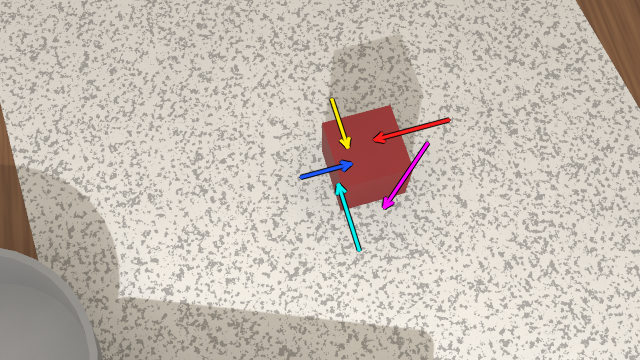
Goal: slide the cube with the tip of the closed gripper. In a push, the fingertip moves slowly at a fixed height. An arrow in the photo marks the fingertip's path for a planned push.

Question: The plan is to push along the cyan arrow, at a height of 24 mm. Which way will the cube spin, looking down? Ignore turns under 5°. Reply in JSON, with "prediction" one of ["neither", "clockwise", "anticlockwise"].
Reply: {"prediction": "clockwise"}
